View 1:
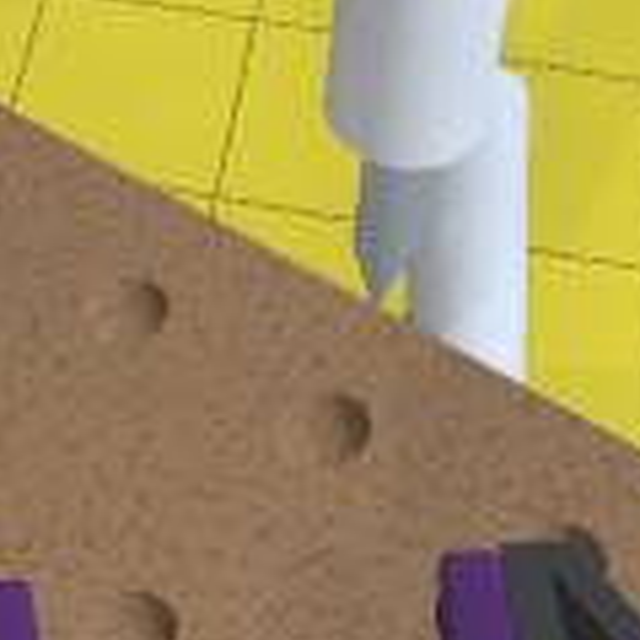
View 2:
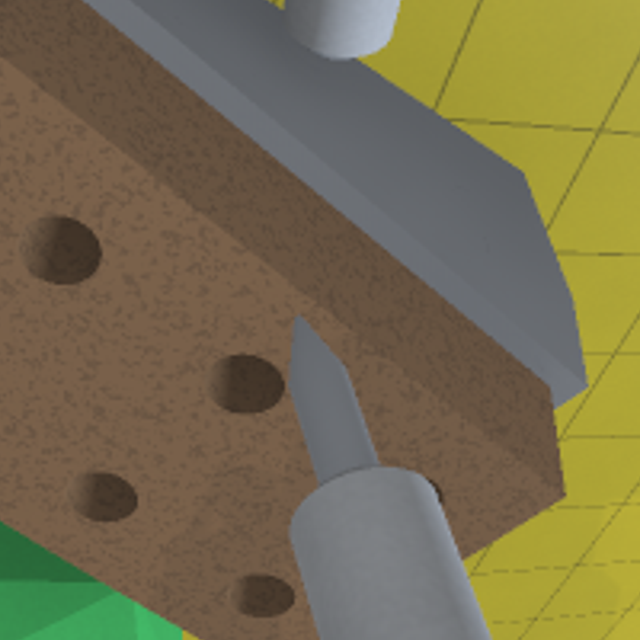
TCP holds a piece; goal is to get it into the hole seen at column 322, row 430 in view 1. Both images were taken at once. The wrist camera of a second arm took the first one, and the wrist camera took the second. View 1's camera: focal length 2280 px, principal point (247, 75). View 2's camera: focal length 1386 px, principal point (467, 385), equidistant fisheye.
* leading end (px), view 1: (375, 303)
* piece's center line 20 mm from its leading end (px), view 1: (401, 129)
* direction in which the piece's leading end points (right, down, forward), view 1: [-0.05, 0.69, 0.72]
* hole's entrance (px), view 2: (244, 384)
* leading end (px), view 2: (298, 318)
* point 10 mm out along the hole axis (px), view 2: (236, 462)
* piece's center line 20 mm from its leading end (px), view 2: (356, 495)
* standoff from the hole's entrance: 2.2 mm
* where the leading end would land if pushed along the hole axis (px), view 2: (299, 302)
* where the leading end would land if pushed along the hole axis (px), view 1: (380, 321)
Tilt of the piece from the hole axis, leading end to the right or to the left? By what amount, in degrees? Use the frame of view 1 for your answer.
left, 14.0°
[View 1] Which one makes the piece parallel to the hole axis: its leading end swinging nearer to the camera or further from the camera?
nearer
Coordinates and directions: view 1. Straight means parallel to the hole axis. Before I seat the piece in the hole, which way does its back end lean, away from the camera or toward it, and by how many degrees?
Toward the camera, by 6.4 degrees.
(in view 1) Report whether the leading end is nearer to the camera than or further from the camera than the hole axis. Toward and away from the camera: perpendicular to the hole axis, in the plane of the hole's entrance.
further
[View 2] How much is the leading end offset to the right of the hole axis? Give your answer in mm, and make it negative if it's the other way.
4.3
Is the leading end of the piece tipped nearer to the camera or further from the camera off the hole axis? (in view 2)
nearer
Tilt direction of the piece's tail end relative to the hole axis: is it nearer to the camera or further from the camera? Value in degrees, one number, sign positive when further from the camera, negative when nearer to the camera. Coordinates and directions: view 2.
2.9
